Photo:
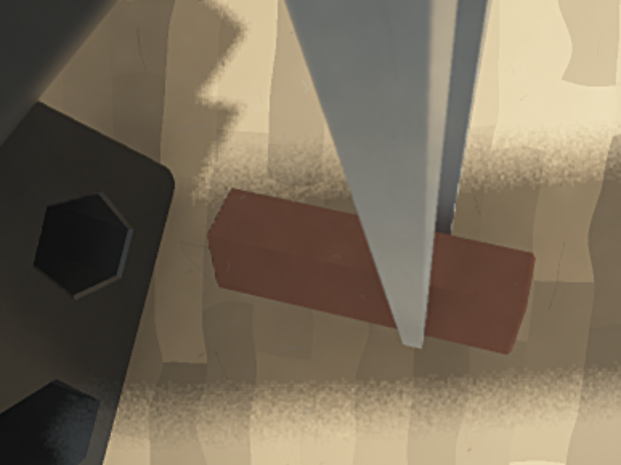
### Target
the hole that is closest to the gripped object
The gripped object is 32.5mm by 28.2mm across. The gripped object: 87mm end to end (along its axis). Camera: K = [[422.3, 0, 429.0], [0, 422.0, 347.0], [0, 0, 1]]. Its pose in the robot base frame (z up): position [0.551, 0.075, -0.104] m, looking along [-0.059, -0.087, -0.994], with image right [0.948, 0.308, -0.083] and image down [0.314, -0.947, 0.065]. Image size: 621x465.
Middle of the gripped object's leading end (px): (237, 240)
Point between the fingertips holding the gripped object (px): (427, 295)
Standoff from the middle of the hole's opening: 45 mm
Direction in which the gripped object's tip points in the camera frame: [-0.97, -0.23, 0.07]

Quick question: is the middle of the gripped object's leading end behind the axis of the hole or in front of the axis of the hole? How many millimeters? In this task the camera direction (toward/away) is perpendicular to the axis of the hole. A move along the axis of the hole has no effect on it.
0 mm

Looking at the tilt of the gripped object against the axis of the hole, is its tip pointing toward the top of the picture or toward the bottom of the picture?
Down

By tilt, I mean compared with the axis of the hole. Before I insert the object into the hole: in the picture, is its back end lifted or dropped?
Lifted

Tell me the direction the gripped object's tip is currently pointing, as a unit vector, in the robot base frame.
[-1.00, -0.09, 0.00]

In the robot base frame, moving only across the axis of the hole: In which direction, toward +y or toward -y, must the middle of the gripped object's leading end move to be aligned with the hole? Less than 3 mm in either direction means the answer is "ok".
-y

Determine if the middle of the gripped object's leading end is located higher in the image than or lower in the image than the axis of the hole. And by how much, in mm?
16 mm higher

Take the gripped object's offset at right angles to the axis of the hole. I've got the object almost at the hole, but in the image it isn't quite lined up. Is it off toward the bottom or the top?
top
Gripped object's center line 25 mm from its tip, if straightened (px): (313, 265)
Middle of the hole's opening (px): (88, 246)
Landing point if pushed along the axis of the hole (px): (103, 197)

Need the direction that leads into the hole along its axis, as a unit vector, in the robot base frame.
[-1.00, 0.00, 0.00]

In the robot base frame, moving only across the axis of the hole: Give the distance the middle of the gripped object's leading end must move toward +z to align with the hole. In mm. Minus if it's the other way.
+1

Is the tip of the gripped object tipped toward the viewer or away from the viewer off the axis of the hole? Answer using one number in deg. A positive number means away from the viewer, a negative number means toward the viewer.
+1

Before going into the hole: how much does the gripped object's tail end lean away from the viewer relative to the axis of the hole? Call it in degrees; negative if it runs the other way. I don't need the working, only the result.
-1
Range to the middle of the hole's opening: 17.2 cm
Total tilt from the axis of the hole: 5 degrees
